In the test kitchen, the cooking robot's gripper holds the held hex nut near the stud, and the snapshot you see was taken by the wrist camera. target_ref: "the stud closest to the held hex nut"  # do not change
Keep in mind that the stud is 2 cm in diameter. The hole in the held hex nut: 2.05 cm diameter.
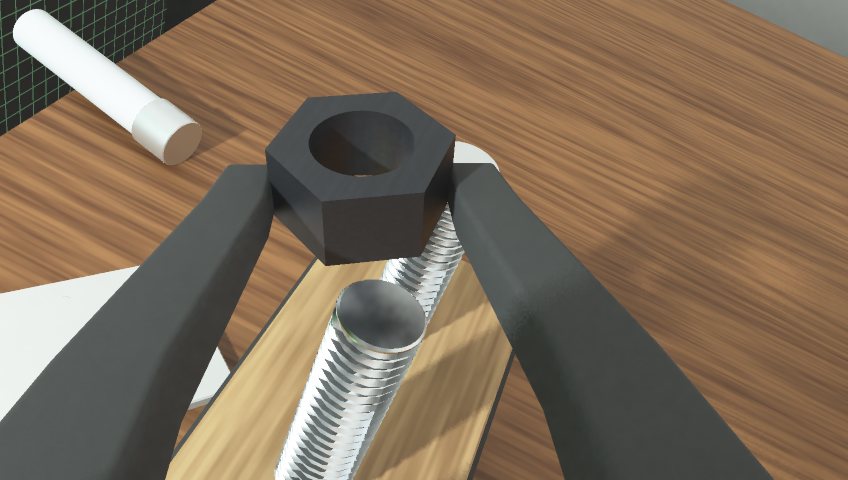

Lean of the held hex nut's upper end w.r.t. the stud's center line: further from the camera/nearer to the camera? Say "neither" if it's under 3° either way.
Nearer
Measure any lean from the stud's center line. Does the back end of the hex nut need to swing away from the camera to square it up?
Yes
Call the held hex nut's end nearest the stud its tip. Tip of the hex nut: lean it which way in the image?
Left
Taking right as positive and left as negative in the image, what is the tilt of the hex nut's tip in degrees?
15°
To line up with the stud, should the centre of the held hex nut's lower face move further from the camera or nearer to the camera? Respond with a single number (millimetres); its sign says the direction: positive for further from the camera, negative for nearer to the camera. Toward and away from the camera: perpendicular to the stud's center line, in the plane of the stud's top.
-15.0
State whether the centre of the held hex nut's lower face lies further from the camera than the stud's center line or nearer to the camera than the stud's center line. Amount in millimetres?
15.0 mm further
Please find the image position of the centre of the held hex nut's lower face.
[363, 207]
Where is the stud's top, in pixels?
[383, 312]
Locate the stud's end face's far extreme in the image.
[393, 283]
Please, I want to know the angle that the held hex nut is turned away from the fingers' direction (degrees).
72
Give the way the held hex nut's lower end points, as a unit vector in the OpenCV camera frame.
[-0.05, 0.71, 0.70]
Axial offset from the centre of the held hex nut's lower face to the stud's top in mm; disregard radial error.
11.7 mm
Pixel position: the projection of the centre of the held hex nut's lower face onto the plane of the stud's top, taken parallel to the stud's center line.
[349, 245]
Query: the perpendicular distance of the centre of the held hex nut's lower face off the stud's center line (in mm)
19.1
